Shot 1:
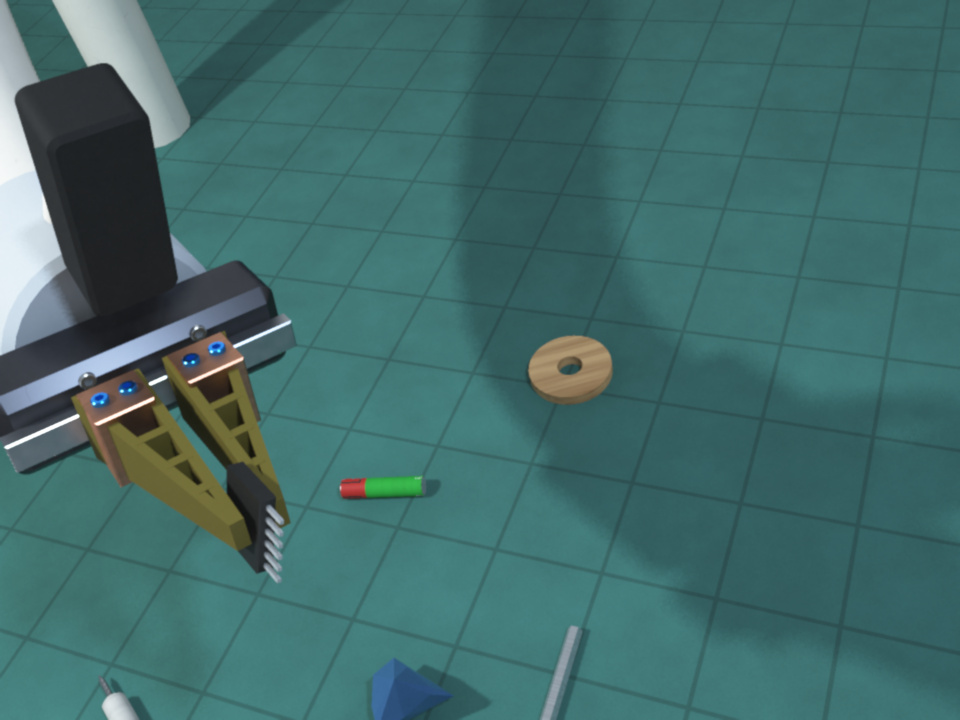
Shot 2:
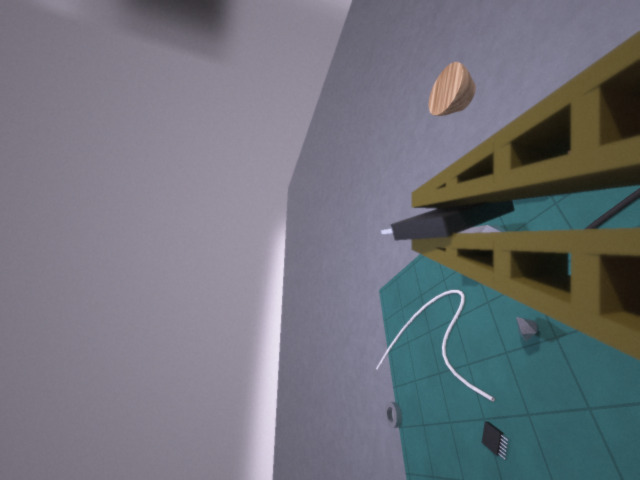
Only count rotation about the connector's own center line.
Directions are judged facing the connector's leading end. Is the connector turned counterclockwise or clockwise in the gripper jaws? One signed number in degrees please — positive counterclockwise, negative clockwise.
-17
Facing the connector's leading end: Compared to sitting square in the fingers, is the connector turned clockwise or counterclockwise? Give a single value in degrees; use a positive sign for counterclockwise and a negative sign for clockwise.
-17
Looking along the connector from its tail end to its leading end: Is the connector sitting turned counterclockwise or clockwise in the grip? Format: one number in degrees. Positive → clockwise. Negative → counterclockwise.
-17
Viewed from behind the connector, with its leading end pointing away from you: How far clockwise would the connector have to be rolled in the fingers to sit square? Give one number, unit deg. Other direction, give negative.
17
